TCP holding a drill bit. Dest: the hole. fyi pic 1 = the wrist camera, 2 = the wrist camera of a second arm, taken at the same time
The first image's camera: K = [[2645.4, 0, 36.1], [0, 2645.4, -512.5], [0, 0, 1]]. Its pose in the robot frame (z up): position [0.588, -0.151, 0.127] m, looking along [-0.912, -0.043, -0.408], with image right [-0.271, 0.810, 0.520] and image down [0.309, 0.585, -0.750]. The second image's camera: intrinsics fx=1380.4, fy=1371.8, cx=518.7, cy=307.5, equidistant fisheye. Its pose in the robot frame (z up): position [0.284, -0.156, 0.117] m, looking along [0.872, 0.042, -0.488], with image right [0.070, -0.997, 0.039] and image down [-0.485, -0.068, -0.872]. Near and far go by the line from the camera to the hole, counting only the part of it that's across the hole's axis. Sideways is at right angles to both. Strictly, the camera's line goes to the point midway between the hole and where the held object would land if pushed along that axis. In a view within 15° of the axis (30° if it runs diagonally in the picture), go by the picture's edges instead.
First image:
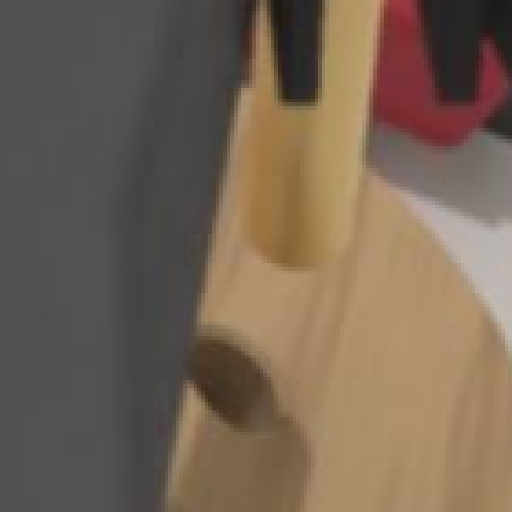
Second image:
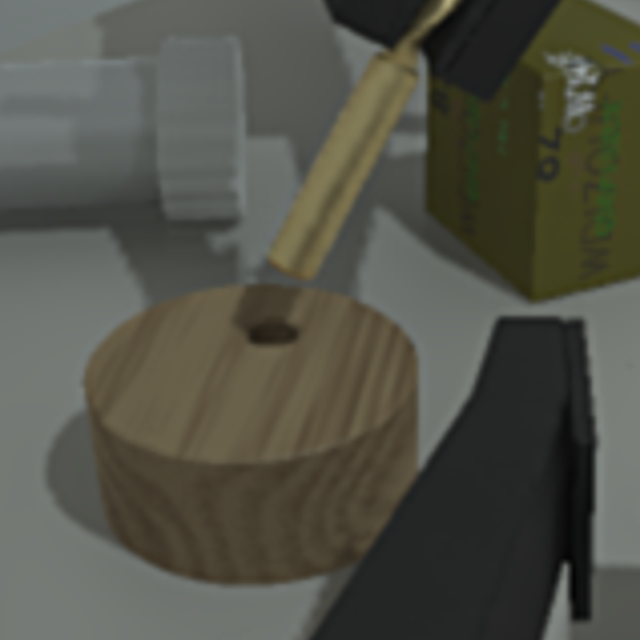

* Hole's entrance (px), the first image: (237, 379)
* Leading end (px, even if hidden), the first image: (296, 229)
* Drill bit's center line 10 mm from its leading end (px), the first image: (306, 133)
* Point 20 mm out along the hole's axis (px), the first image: (414, 181)
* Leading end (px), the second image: (288, 270)
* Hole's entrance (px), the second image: (272, 331)
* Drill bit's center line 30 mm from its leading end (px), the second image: (393, 72)
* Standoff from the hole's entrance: 11 mm
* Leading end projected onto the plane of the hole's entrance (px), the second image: (291, 339)
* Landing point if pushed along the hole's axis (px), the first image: (204, 333)
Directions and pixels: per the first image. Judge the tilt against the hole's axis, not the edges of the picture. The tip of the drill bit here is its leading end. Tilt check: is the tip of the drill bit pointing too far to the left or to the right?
right
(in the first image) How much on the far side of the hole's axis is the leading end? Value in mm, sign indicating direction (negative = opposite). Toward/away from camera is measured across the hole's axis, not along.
1
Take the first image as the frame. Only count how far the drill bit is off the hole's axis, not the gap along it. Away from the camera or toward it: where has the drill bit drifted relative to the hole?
Away from it
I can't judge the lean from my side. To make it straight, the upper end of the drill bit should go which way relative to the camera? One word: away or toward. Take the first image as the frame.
away
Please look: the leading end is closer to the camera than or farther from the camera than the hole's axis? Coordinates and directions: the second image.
Closer
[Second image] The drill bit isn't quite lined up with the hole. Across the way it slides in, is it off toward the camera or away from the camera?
toward
